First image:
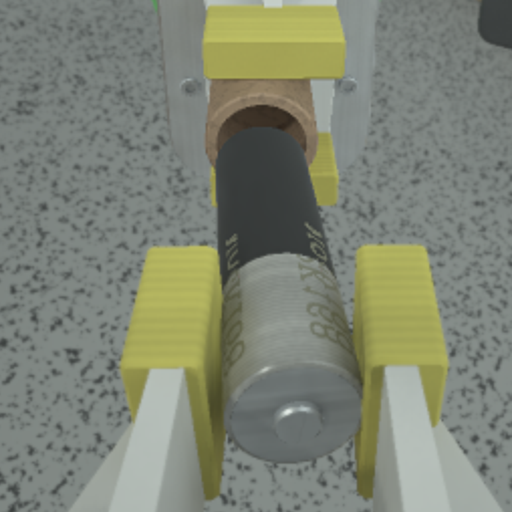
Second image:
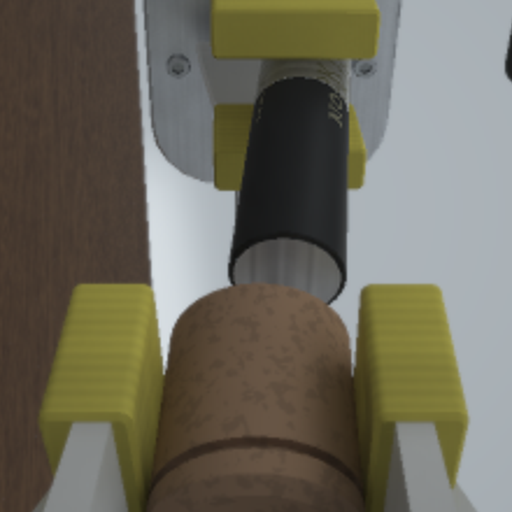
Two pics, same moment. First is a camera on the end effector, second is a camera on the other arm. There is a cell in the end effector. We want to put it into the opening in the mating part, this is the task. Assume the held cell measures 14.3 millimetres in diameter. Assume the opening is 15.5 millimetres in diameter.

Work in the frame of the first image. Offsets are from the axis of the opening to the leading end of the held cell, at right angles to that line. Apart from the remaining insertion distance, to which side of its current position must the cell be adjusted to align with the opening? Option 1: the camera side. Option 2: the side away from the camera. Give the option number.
2
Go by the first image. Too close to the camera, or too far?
Too close.
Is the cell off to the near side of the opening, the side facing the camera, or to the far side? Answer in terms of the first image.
near
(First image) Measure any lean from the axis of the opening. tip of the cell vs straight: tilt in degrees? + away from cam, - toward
+4°
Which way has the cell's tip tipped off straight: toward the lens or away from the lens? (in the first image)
Away from the lens, by 4°.
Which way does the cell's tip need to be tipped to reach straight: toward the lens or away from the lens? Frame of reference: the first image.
Toward the lens, by 4°.
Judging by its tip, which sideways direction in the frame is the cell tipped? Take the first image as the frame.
Left
